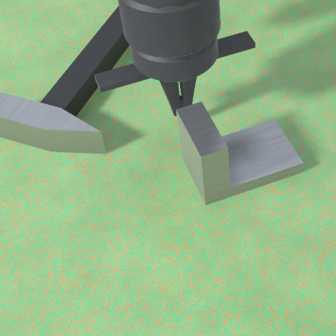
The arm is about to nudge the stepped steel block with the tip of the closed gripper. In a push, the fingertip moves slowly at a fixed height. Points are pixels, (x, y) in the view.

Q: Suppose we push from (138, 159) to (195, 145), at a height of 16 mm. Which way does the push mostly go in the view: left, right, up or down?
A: right

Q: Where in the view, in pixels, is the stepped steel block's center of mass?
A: (222, 154)

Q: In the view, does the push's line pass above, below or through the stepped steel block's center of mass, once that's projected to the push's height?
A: Above it

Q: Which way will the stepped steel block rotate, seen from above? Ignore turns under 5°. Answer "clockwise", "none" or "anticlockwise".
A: clockwise
